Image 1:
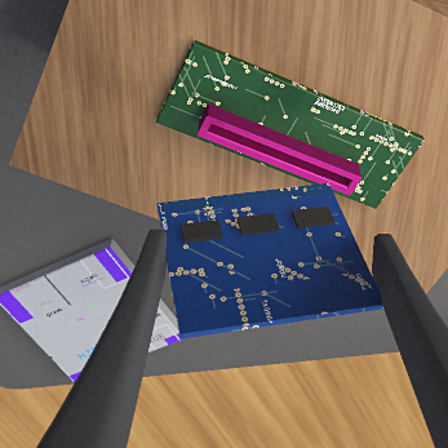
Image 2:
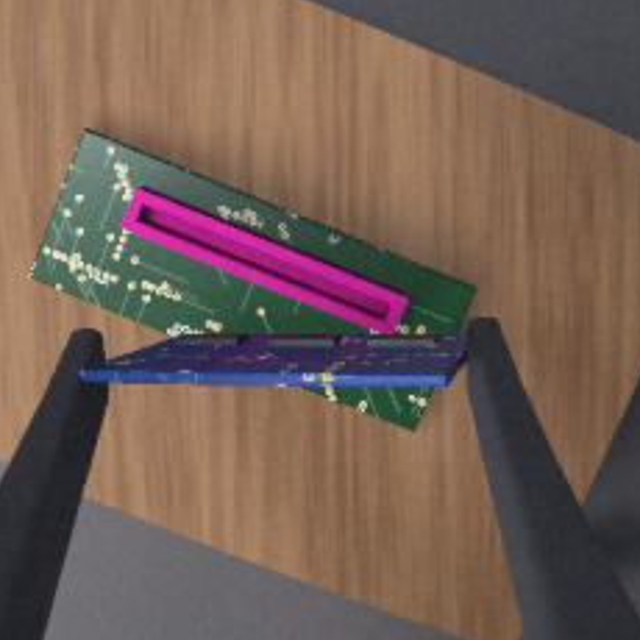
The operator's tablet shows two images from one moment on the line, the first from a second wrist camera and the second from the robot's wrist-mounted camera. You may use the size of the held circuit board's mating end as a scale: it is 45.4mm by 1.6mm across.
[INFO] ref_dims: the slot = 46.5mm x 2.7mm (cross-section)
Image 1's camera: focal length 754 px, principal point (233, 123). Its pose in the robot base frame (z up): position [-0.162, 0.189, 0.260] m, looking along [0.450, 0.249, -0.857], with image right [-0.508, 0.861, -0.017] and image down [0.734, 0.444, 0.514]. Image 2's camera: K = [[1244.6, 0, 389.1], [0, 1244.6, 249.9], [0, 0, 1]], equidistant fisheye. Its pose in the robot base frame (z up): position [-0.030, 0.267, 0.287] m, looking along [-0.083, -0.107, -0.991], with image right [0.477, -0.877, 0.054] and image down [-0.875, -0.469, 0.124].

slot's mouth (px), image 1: (280, 156)
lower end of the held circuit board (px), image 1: (244, 194)
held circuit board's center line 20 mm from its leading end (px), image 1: (261, 249)
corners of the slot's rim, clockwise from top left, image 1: (211, 124), (351, 180), (347, 187), (207, 132)
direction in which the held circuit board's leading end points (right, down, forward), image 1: [-0.20, -0.58, 0.79]
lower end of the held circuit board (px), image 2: (329, 338)
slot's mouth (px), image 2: (264, 263)
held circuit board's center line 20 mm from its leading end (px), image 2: (298, 355)
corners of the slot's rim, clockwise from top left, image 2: (143, 205), (390, 306), (384, 320), (138, 220)
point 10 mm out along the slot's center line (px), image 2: (261, 271)
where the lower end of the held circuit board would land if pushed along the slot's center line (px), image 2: (328, 305)
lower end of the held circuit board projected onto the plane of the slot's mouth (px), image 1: (244, 133)
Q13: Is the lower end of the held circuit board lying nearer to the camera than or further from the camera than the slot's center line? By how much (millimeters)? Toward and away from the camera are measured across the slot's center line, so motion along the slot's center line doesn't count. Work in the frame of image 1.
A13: 8.4 mm nearer
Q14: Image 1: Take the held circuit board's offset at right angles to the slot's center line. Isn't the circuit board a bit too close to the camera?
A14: Yes
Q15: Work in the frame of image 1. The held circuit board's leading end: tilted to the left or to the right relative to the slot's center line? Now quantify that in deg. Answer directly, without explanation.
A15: 12° left
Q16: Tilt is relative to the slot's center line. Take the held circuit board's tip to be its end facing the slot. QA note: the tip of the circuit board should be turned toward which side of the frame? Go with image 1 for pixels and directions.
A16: Right
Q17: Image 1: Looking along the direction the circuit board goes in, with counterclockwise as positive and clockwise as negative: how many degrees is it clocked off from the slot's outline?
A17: 24°
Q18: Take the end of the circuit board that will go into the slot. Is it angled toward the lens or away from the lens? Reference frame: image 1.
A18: Toward the lens
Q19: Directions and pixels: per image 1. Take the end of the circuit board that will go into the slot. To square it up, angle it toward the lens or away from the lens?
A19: Away from the lens
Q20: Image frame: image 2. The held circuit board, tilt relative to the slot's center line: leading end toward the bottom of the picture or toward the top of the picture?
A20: down
